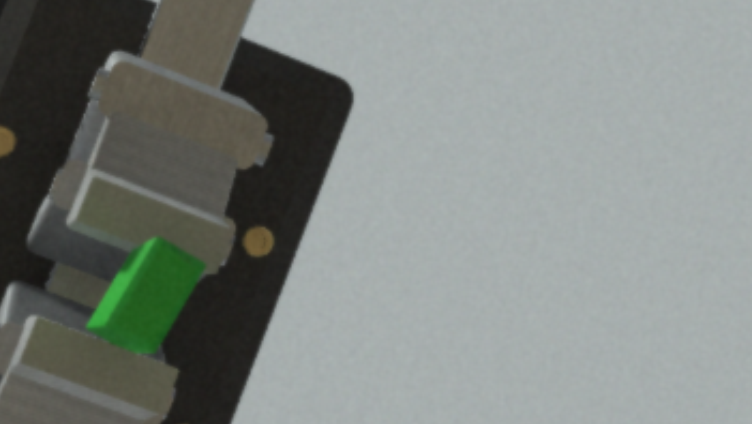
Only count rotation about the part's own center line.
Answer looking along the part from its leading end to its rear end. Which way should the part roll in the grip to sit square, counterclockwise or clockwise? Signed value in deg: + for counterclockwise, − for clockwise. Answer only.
9.5
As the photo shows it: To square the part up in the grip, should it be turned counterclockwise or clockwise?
Counterclockwise
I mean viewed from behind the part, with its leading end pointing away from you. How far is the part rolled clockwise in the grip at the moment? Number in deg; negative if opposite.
-9.5
